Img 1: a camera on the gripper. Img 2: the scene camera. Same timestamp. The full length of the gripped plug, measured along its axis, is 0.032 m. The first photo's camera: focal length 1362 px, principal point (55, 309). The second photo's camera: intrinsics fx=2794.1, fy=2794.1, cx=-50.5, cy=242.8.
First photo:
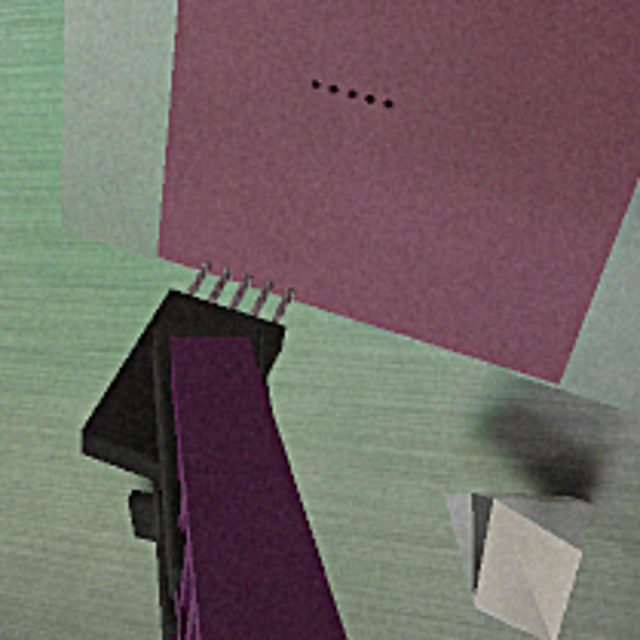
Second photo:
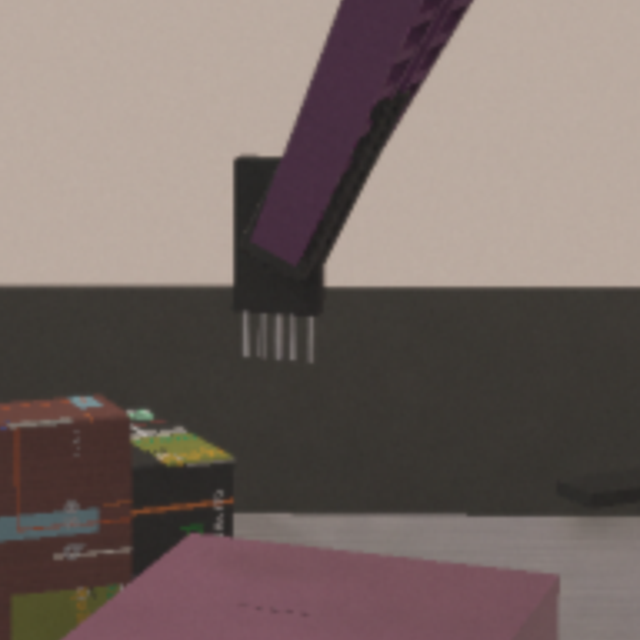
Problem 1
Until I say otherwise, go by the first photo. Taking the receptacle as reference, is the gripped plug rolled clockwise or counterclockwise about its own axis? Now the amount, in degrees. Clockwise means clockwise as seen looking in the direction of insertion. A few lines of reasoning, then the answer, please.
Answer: Across its tip, its midline runs from (204, 262) to (295, 291)
Matched to the receptacle, that would run from (204, 262) to (295, 291)
So it's rolled about 0°
So: 0 deg
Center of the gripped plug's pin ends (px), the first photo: (249, 277)
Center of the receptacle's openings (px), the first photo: (351, 94)
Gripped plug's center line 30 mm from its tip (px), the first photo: (147, 456)
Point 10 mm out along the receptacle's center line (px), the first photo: (329, 134)
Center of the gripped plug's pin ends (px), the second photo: (277, 358)
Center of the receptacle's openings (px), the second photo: (274, 609)
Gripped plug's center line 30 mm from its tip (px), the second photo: (279, 168)
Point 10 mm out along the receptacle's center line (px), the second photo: (275, 549)
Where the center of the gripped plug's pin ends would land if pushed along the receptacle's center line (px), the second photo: (274, 609)
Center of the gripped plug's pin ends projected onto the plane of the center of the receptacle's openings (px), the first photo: (352, 94)
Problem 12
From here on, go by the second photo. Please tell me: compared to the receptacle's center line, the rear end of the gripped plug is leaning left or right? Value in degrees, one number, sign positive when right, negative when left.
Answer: 0
